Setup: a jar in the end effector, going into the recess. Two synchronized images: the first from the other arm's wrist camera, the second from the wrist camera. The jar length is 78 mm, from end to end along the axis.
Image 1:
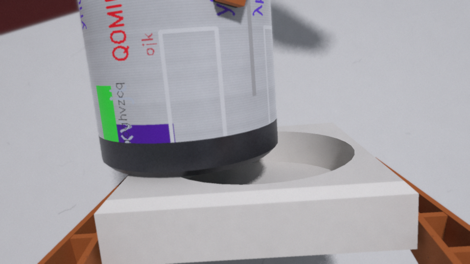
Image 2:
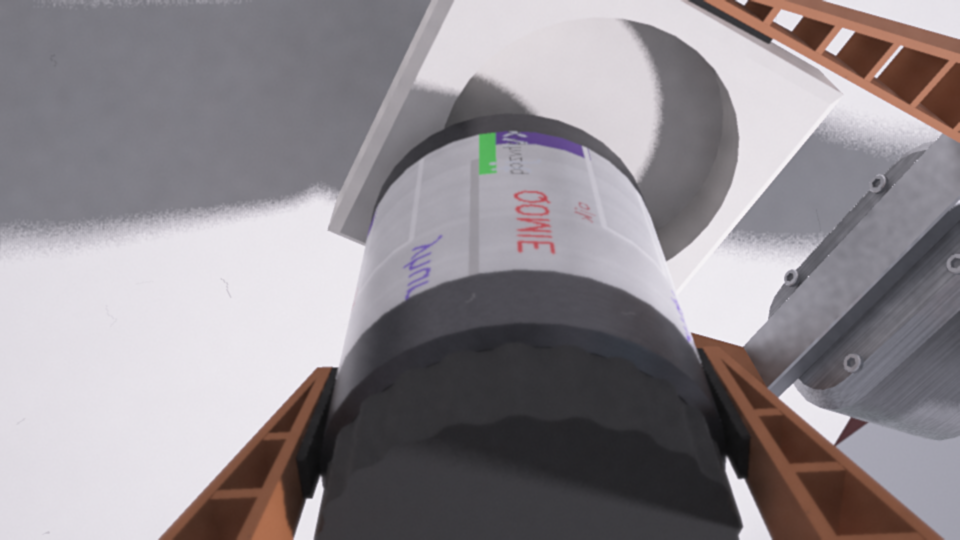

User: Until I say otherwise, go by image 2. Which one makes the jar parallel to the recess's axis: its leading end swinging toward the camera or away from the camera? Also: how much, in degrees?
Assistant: 0°
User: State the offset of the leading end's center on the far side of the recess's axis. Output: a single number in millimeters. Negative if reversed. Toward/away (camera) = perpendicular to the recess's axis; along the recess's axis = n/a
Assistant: 13.4
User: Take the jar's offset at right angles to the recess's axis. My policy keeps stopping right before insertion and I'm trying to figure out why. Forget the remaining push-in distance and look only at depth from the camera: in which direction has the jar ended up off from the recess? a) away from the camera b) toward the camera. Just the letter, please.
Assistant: a
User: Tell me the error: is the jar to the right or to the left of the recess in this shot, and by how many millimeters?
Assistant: To the left, 17.9 millimeters
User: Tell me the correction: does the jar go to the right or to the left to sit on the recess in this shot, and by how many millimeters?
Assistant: To the right, 17.9 millimeters
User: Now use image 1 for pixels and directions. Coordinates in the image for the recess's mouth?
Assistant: (257, 152)
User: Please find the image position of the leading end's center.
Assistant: (192, 150)
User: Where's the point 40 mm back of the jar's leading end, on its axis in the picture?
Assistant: (179, 27)
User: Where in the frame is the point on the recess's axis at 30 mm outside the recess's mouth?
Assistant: (251, 56)
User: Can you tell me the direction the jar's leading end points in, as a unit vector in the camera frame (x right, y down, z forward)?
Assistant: [0.08, 0.97, 0.21]
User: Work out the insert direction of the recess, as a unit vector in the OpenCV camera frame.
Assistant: [0.08, 0.97, 0.21]
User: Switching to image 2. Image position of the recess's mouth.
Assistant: (587, 166)
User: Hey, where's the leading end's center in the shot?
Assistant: (508, 237)
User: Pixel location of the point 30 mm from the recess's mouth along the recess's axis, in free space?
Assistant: (608, 250)
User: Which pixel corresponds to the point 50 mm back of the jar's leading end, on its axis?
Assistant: (518, 408)
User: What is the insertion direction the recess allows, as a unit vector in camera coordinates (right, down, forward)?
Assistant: [0.00, -0.57, 0.82]
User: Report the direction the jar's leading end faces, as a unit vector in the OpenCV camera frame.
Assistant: [0.00, -0.57, 0.82]
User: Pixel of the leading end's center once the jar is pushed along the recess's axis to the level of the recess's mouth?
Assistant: (508, 236)
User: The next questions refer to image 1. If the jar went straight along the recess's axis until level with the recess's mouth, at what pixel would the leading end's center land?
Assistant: (192, 151)
